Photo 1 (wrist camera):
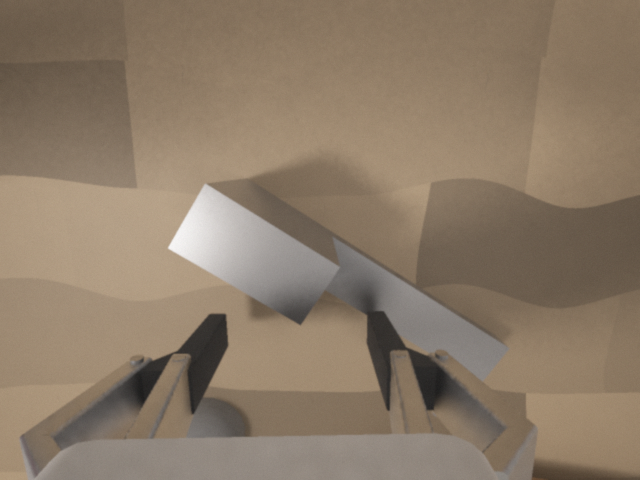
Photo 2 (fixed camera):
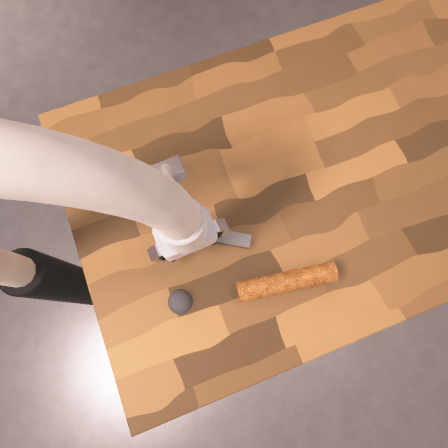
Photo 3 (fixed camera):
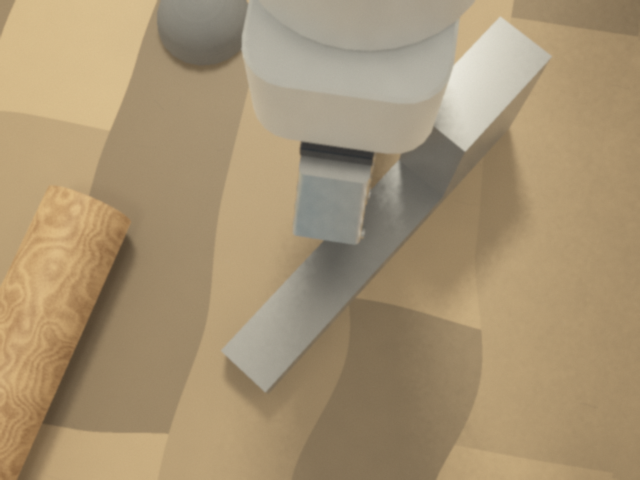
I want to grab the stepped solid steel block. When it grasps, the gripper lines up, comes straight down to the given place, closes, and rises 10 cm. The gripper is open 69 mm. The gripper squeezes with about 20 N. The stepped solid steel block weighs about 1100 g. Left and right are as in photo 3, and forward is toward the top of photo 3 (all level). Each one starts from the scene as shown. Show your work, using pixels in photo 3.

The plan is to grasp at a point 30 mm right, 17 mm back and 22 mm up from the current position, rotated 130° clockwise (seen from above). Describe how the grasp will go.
Open fingertips: (368, 93) and (485, 216)
Their height above the table: 47 mm
Way in: clear.
The fingers overlap it by 23 mm from their tips.
Width at the pads: 25 mm
Once gripped, the pads press on it head-on.
Weight: about 1100 g
Center of mass: (422, 171), 3 mm horizontally from the middle of where it's gripped
The pads can hold that.
Answer: It's held firmly, and lifts cleanly.

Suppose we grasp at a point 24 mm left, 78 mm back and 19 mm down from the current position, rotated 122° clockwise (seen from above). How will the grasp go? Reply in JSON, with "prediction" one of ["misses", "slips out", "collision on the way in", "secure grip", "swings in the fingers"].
Open fingertips: (233, 270) and (352, 375)
Their height above the table: 6 mm
Way in: clear.
The fingers overlap it by 10 mm from their tips.
Width at the pads: 25 mm
Once gripped, the pads press on it head-on.
Weight: about 1100 g
Center of mass: (422, 171), 82 mm horizontally from the middle of where it's gripped
That's more twist than the pads can resist.
Answer: {"prediction": "swings in the fingers"}

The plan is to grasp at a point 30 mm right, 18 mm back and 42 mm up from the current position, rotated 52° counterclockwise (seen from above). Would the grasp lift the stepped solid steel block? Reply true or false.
Open fingertips: (368, 77) and (499, 203)
Their height above the table: 66 mm
Way in: clear.
The fingers overlap it by 3 mm from their tips.
Width at the pads: 25 mm
Once gripped, the pads press on it head-on.
Weight: about 1100 g
Center of mass: (422, 171), 4 mm horizontally from the middle of where it's gripped
The pads can hold that.
Answer: true

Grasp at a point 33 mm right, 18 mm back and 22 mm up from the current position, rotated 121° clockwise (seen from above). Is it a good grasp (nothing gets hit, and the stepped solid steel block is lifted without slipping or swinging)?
Open fingertips: (366, 106) and (502, 210)
Their height above the table: 46 mm
Way in: clear.
The fingers overlap it by 23 mm from their tips.
Width at the pads: 25 mm
Once gripped, the pads press on it head-on.
Weight: about 1100 g
Center of mass: (422, 171), 3 mm horizontally from the middle of where it's gripped
The pads can hold that.
Answer: Yes.
